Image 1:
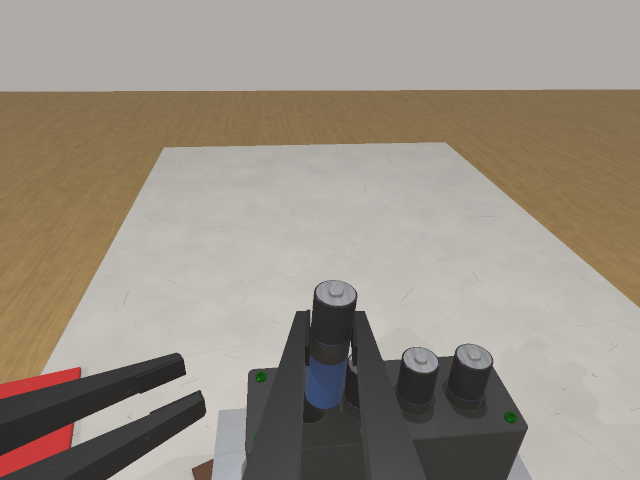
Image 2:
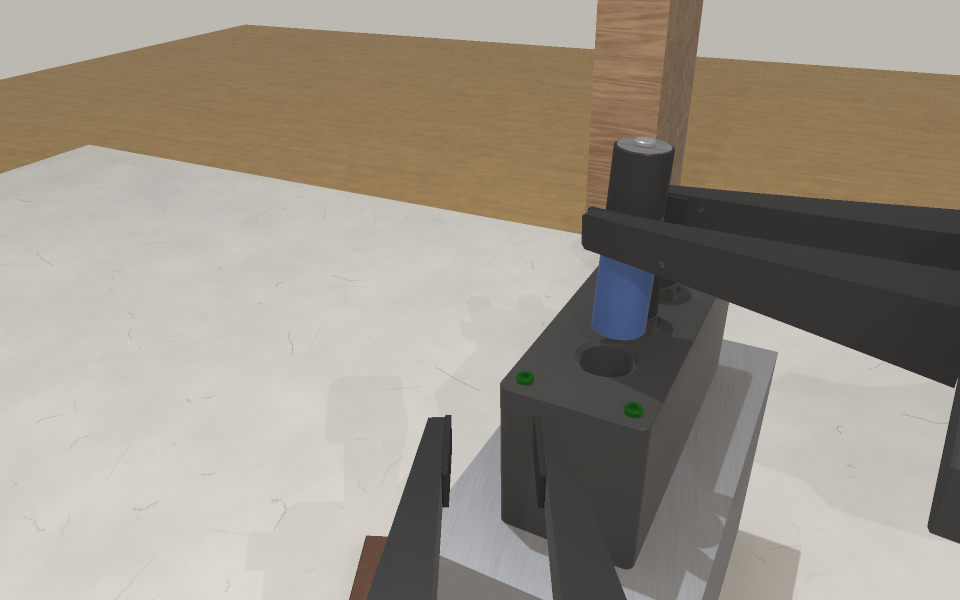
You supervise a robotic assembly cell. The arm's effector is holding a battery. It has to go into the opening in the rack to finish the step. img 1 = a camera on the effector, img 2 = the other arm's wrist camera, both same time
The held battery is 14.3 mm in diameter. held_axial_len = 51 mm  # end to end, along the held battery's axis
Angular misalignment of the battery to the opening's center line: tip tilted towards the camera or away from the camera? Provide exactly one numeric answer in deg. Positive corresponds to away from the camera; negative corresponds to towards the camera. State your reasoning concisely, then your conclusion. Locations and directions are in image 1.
Tip at (323, 393)
50 mm back along its center line: (335, 292)
If it were straight, that would be at (327, 289)
The difference has a component of 2.6 px towards the camera
At about 1.86 px/mm, that's 2.6 / 1.86 = 1.4 mm
Its back end leans asin(1.4 / 50) = 2° that way, so its tip points away from the camera
Answer: 2

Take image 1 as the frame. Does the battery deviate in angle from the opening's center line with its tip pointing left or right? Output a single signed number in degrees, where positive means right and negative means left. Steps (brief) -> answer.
Tip at (323, 393)
50 mm back along its center line: (335, 292)
If it were straight, that would be at (327, 289)
The difference has a component of 8.2 px right
At about 3.06 px/mm, that's 8.2 / 3.06 = 2.7 mm
Its back end leans asin(2.7 / 50) = 3° that way, so its tip points left
Answer: -3

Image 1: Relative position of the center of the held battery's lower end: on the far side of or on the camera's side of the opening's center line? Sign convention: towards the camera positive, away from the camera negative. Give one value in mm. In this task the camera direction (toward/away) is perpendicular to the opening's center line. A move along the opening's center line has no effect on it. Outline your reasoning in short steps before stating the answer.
Image 1: tip at (323, 393), opening at (308, 404)
Image 2: tip at (618, 327), opening at (606, 357)
Let g be the gap along the axis, d the offset away from image 1's camera, and s the offset to the right in image 1
s ≈ 5.6 mm
In image 1 it looks 4.0 mm out along the axis: 0.63 g + 0.78 d - 0.02 s = 4.0
In image 2 it looks 2.4 mm across the axis (right is positive): -0.92 d + 0.4 s = 2.4
Solving: g = 6.7 mm, d = -0.2 mm
Answer: 0.2
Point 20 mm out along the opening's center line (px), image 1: (309, 368)
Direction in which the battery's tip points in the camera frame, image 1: [-0.08, 0.84, 0.53]
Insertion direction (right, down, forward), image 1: [-0.02, 0.86, 0.51]
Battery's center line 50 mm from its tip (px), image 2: (644, 144)
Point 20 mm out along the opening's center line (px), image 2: (611, 292)
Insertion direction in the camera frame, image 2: [0.02, 0.87, 0.50]
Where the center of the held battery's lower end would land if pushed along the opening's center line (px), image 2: (616, 348)
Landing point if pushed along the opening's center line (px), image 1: (323, 405)

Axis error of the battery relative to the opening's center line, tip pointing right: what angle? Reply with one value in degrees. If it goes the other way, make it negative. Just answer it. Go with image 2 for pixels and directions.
-3

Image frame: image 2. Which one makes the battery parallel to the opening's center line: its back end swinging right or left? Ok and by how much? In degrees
Left, 3°
